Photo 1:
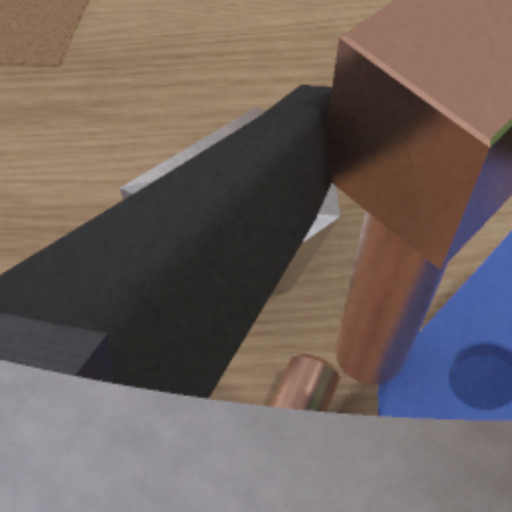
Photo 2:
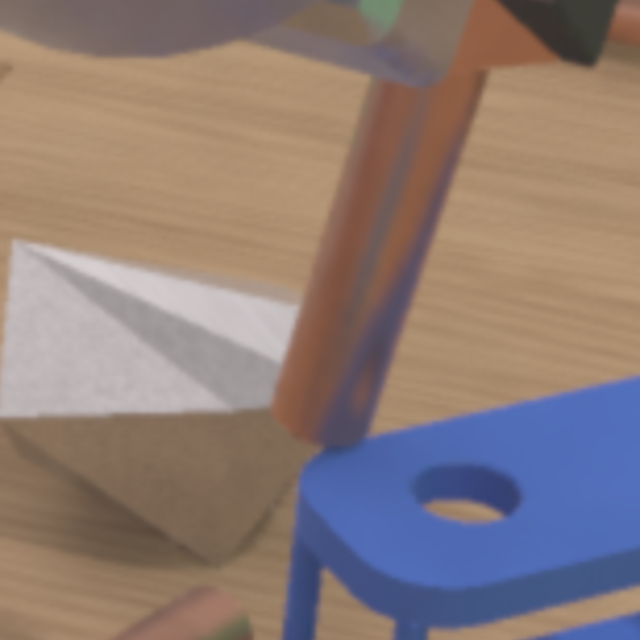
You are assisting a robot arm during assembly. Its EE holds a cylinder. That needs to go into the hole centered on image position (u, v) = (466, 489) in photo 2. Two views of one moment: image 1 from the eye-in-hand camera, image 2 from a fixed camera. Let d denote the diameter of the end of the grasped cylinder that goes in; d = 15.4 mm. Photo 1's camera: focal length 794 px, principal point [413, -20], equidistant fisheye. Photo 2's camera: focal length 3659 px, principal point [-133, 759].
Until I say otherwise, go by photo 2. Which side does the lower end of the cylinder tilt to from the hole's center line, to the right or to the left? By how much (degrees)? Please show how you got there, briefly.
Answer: Lower end at [317, 424]
50 mm back along its center line: [408, 141]
If it were straight, that would be at [352, 122]
The difference has a component of 58.3 px to the right
At about 7.22 px/mm, that's 58.3 / 7.22 = 8.1 mm
Its rear end leans asin(8.1 / 50) = 9° that way, so its lower end points to the left
Final answer: left, 9°
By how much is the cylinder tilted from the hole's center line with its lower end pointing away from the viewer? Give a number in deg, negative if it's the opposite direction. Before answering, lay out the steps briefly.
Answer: If it were straight, the cylinder would be seen about 58° from end-on
It's seen about 55° from end-on
Its rear end leans 58 - 55 = 3° toward the viewer, so its lower end points away from the viewer
Final answer: 3
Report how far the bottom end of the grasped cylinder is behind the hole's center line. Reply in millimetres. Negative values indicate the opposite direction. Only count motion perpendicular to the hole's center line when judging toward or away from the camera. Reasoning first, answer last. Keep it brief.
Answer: Photo 2: lower end at [317, 424], hole at [466, 489]
Photo 1: lower end at [369, 354], hole at [486, 375]
Let g be the gap along the axis, d the offset away from photo 2's camera, and s the offset to the right in photo 2
s ≈ -22.7 mm
In photo 2 it looks 6.8 mm out along the axis: 0.84 g + 0.54 d + 0.01 s = 6.8
In photo 1 it looks -0.5 mm out along the axis: 0.38 g + 0.81 d + 0.45 s = -0.5
Solving: g = 0.9 mm, d = 11.6 mm
Final answer: 11.6
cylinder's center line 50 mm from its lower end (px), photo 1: [406, 241]
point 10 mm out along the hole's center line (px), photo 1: [489, 357]
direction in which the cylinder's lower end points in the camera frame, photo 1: [-0.17, 0.75, 0.64]
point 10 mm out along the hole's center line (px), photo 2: [474, 431]
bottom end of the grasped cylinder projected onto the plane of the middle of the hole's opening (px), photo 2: [316, 430]
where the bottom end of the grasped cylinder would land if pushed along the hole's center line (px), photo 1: [370, 356]
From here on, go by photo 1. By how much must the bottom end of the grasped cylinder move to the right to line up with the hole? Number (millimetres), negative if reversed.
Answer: 25.1
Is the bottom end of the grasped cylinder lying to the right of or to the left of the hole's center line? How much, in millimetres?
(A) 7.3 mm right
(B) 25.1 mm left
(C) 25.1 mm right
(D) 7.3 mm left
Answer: B
